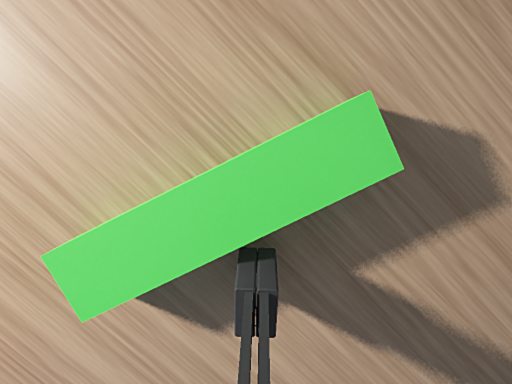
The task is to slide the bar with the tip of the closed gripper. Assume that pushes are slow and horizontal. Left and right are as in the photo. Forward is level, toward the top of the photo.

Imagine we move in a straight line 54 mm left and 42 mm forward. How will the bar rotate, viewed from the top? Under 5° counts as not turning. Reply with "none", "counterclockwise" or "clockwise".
clockwise

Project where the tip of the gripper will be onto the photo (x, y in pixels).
(144, 185)

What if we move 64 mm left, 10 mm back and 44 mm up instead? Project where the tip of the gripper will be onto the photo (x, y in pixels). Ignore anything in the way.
(82, 341)
